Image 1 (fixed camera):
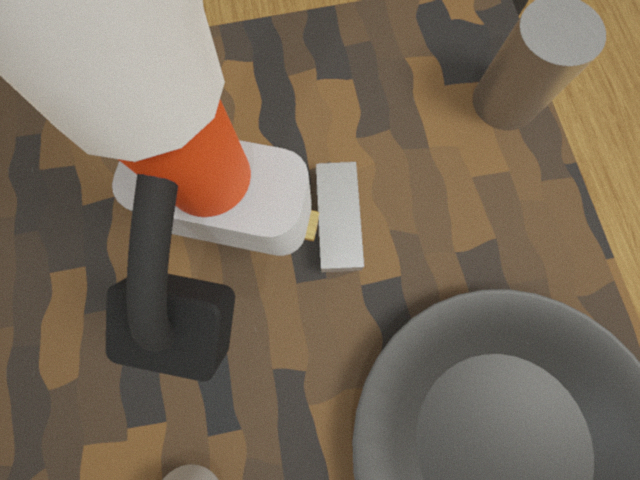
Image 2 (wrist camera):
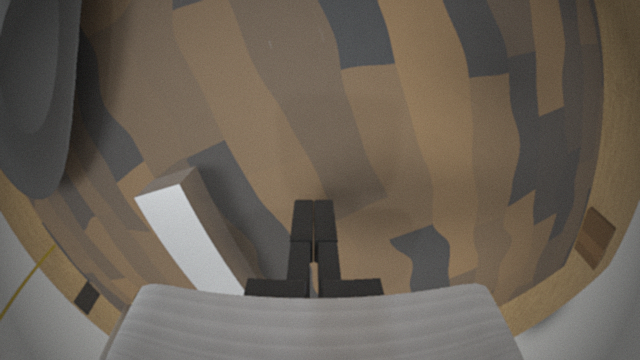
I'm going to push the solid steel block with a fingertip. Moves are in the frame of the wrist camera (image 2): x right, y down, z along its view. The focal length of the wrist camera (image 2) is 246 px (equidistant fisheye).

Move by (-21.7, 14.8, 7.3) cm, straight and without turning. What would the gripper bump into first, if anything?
The solid steel block

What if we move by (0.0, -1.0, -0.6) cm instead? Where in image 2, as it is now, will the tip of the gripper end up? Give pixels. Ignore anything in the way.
(313, 189)

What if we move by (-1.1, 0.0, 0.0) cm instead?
(289, 211)

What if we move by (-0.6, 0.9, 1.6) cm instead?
(303, 224)

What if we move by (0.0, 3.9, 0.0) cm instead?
(314, 290)
